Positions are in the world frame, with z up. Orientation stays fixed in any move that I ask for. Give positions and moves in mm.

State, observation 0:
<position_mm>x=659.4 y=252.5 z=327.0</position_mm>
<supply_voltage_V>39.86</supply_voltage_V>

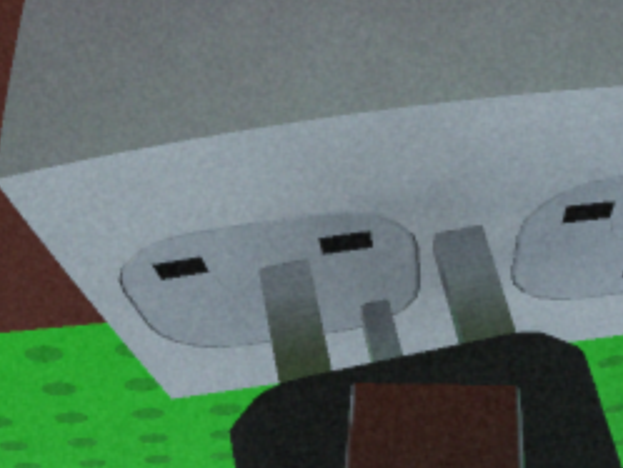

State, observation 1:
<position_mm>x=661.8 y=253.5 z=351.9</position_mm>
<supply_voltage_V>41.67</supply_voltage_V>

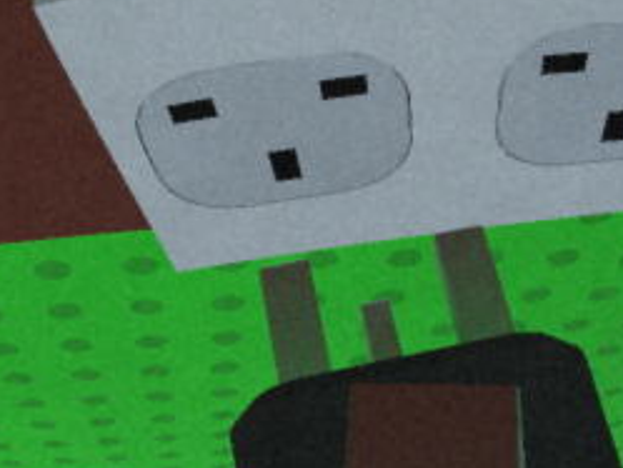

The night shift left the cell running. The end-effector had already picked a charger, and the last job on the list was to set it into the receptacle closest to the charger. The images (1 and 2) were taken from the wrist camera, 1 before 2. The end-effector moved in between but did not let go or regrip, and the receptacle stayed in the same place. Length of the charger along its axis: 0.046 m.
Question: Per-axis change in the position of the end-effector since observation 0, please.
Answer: x=2.4 y=1.0 z=24.9
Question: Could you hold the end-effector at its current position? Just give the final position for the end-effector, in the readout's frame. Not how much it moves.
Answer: x=661.8 y=253.5 z=351.9
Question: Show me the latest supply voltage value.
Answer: 41.67 V
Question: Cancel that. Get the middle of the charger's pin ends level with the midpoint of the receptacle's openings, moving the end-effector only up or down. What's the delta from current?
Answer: x=0.0 y=0.0 z=-28.1
